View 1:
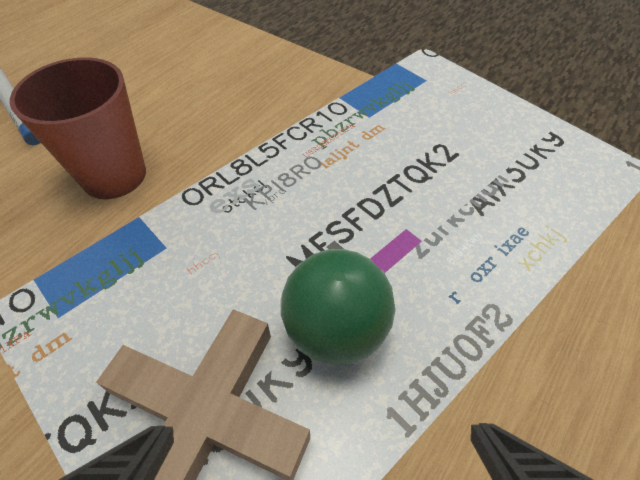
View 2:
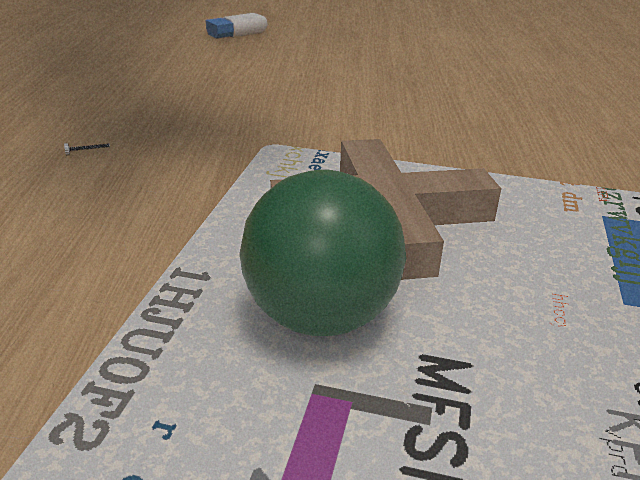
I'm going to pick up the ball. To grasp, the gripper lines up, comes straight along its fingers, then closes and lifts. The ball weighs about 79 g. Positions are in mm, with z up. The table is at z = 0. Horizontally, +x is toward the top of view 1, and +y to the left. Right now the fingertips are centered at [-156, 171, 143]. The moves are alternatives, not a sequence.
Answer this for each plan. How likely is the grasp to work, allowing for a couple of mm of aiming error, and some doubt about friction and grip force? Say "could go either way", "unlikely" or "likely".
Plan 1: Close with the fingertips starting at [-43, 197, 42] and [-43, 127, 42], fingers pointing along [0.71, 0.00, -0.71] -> unlikely
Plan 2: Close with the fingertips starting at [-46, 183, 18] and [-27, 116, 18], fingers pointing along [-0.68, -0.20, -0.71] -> unlikely
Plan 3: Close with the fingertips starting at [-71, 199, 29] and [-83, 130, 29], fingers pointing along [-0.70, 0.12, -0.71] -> likely
